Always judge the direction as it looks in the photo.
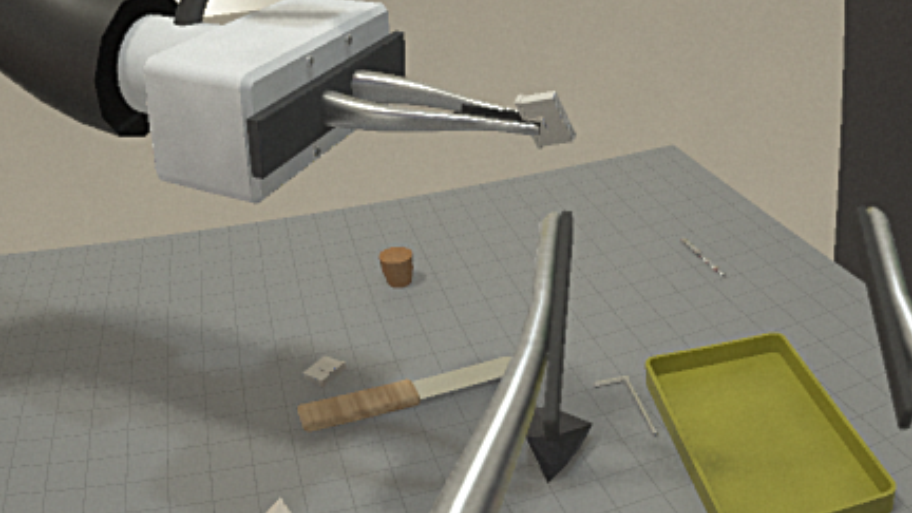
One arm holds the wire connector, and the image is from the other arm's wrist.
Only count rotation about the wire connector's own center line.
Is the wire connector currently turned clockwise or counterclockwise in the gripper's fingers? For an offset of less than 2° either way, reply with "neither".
counterclockwise
